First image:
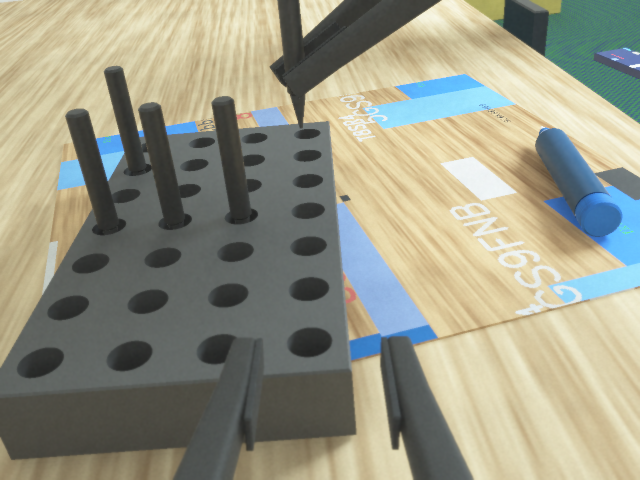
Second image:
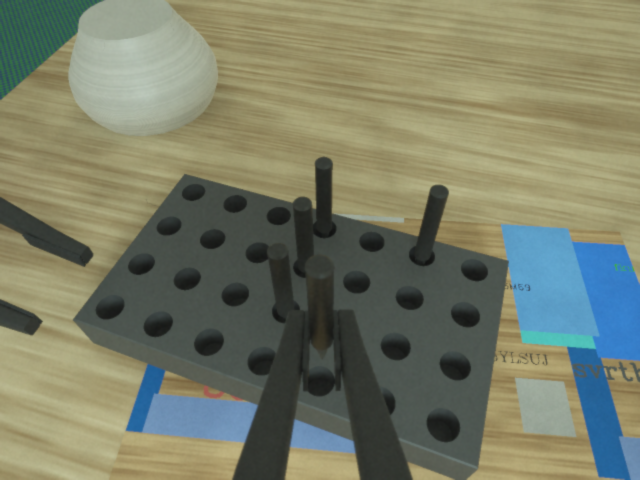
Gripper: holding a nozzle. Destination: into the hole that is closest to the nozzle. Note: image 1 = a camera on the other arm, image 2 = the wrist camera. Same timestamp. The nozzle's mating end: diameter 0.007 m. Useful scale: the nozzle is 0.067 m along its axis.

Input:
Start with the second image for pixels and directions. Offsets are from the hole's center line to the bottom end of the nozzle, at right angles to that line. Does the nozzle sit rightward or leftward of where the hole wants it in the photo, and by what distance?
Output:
Rightward, 1.5 mm
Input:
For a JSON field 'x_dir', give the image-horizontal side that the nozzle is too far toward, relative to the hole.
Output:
right
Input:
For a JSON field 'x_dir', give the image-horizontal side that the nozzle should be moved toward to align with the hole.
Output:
left
